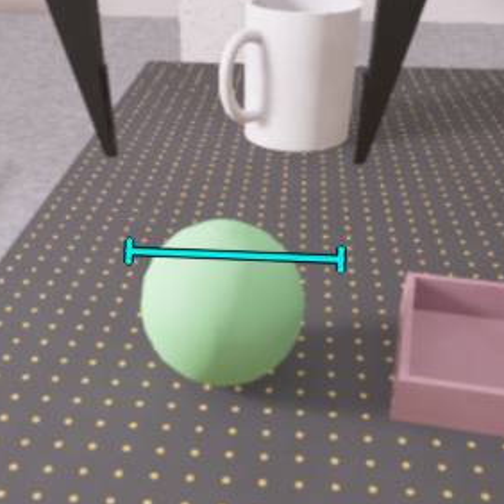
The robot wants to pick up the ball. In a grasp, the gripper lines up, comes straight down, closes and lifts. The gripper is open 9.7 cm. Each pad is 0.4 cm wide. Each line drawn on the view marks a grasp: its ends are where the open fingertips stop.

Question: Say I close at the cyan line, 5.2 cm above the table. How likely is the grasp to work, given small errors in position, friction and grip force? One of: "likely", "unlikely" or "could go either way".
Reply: unlikely
